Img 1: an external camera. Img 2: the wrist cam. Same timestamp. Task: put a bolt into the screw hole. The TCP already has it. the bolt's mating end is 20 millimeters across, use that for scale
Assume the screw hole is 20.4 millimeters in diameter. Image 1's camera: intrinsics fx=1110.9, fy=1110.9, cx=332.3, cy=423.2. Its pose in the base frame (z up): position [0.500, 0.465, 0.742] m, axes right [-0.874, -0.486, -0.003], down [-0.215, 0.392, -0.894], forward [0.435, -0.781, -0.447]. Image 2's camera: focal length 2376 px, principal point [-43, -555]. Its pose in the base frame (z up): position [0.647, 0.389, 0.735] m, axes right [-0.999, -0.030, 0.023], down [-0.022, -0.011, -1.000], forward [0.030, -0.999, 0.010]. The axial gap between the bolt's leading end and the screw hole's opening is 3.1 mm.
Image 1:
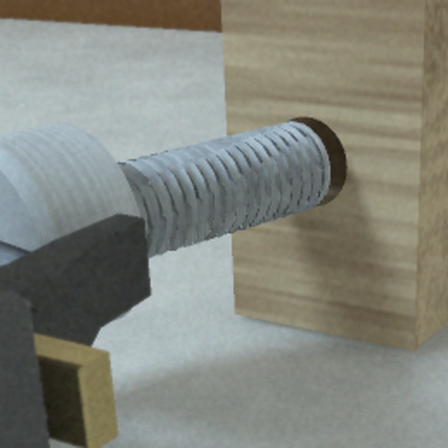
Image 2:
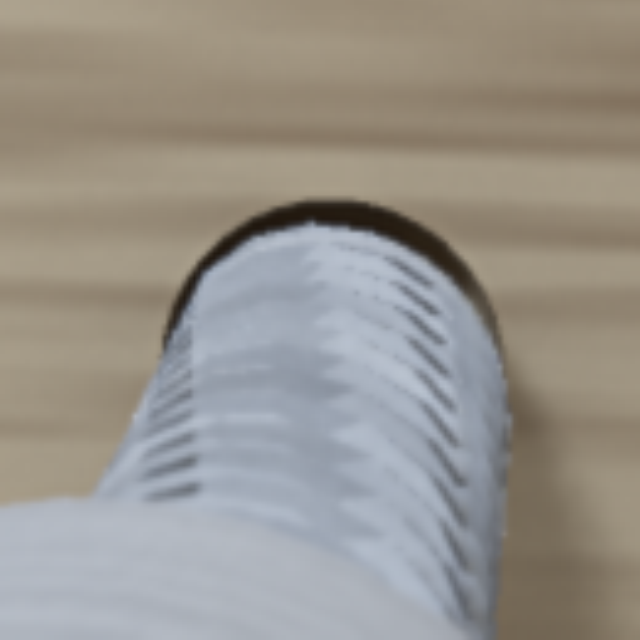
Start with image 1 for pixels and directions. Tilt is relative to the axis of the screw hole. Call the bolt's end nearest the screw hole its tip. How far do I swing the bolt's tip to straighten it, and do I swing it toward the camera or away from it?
12.4°, away from the camera

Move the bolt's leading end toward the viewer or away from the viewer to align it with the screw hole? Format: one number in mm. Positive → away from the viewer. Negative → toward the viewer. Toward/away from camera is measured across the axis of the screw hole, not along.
-0.1

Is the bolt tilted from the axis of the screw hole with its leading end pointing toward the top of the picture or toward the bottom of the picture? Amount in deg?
Down, 5.0°
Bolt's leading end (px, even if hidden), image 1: [300, 165]
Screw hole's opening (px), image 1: [307, 162]
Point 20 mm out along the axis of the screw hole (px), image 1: [260, 182]
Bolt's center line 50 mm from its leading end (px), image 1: [123, 213]
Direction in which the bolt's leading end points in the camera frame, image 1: [0.67, -0.34, 0.65]
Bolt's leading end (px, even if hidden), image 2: [338, 391]
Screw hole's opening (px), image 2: [332, 371]
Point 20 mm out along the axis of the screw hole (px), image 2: [383, 520]
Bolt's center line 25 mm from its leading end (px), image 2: [283, 590]
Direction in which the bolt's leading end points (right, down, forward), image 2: [0.26, 0.00, 0.97]
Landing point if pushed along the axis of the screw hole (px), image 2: [331, 371]
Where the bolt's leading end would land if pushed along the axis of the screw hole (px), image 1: [307, 162]
